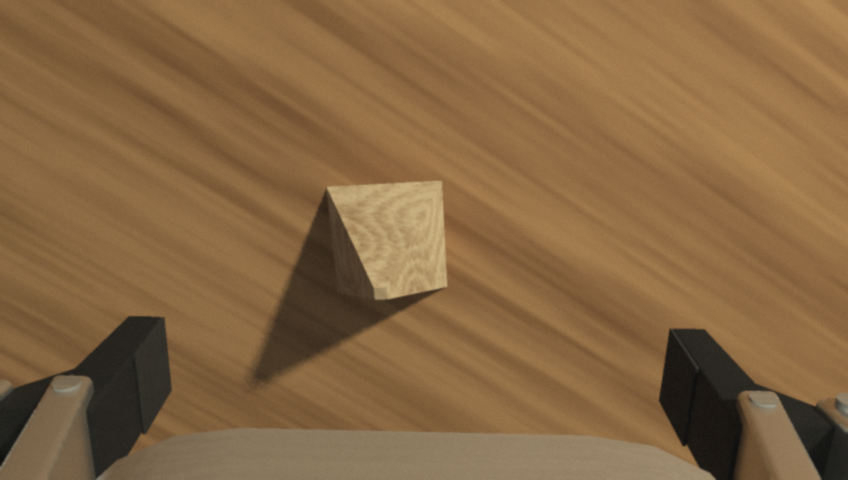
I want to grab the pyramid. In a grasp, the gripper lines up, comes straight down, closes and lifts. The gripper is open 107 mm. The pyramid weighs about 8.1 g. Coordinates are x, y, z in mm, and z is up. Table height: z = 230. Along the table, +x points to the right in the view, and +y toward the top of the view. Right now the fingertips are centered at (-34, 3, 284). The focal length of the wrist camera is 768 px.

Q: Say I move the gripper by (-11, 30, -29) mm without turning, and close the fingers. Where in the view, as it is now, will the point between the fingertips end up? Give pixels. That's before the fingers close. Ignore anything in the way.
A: (372, 189)

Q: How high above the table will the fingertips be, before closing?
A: 25 mm

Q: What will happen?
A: The fingers miss it, and close on air.

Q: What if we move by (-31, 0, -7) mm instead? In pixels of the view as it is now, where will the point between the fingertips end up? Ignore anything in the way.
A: (280, 344)

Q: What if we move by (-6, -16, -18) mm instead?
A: (391, 382)

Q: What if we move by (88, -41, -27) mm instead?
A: (748, 446)
